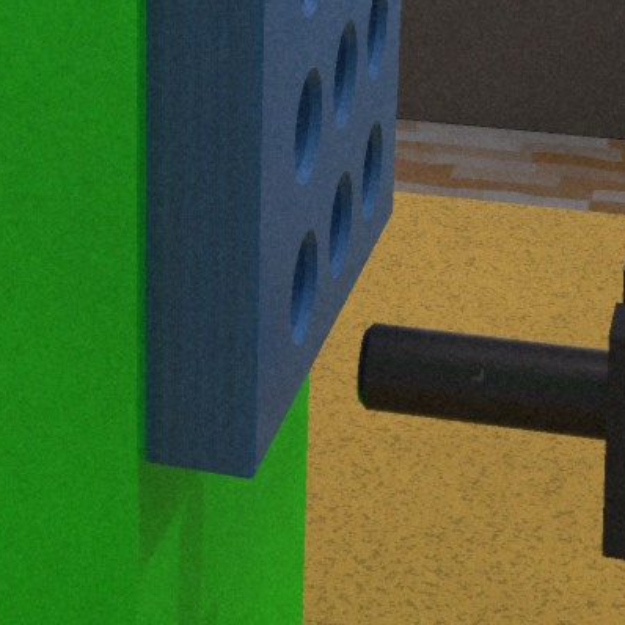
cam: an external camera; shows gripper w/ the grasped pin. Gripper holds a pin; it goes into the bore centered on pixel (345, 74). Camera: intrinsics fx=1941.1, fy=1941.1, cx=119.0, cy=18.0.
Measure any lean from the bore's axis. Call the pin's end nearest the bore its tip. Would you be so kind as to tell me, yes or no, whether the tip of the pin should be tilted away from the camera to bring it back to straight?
Yes

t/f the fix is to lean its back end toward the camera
true

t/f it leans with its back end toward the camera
false

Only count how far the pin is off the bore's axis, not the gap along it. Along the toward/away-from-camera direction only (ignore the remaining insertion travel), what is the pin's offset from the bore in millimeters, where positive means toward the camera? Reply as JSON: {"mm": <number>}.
{"mm": 6.5}

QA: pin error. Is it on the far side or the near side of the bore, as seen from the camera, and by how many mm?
Near side, 6.5 mm

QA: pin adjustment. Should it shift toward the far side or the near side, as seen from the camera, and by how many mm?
Far side, 6.5 mm

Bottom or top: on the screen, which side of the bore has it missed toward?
bottom

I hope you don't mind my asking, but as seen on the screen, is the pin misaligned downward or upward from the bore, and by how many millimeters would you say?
Downward, 30.4 mm
